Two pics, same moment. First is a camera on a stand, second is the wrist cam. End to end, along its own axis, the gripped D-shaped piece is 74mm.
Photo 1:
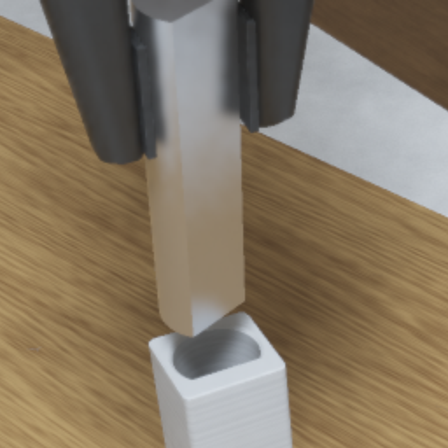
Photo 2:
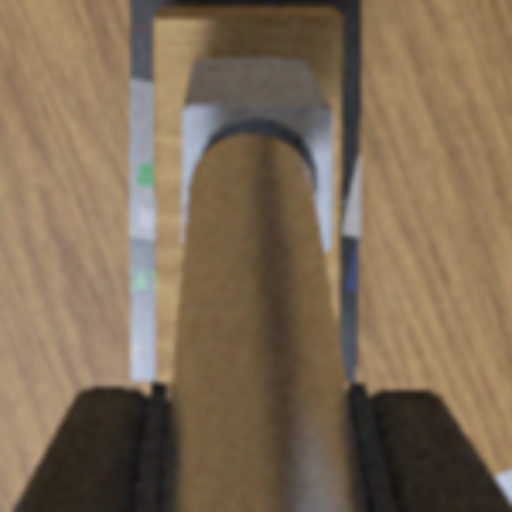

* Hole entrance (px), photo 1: (216, 352)
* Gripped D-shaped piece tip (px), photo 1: (202, 306)
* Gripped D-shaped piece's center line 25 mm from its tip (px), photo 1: (196, 214)
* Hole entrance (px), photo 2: (257, 179)
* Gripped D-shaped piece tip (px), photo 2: (250, 192)
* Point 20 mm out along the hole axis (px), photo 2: (262, 217)
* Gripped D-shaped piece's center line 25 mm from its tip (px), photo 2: (254, 287)
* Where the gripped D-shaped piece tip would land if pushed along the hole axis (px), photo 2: (248, 171)
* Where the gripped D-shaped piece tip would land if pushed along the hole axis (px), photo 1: (208, 351)
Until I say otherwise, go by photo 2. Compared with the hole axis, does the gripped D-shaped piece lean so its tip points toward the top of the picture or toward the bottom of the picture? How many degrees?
11° up
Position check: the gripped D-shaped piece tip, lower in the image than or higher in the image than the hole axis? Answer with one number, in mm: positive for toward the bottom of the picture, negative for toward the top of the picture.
-1.2
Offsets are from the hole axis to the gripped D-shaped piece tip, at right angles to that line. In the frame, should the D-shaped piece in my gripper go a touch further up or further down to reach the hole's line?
down
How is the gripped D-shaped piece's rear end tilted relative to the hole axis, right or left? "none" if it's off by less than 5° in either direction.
none
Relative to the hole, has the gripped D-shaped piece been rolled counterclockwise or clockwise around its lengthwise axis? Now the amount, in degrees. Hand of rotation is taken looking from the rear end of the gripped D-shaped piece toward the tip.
21° counterclockwise
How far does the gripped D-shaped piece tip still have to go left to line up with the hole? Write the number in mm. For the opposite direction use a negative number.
-1.3
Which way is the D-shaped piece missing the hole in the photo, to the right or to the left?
It's missing it to the left.
